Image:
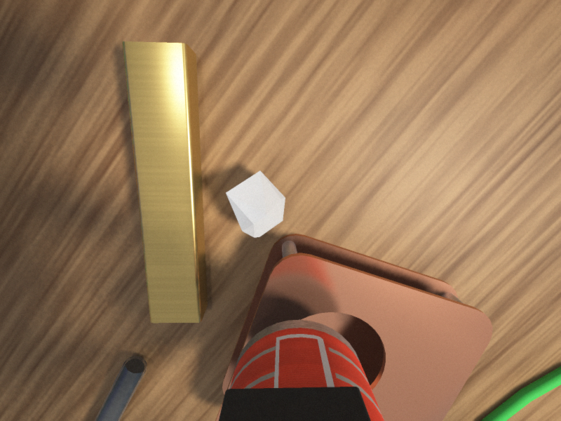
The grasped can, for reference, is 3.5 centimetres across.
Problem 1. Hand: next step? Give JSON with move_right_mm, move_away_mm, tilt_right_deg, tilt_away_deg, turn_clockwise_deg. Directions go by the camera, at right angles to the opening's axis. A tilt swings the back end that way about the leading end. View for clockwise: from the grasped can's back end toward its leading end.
{"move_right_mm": 9.7, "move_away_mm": 8.1, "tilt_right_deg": 1, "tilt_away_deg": 8, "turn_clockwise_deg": 0}
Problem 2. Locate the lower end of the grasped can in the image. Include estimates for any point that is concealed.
(297, 376)
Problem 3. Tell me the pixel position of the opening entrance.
(328, 363)
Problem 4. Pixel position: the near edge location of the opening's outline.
(320, 313)
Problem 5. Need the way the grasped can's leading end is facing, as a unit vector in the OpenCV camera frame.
[0.01, -0.11, 0.99]
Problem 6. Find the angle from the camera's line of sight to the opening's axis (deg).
43°
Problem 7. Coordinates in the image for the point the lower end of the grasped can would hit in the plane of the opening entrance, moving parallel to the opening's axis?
(294, 347)
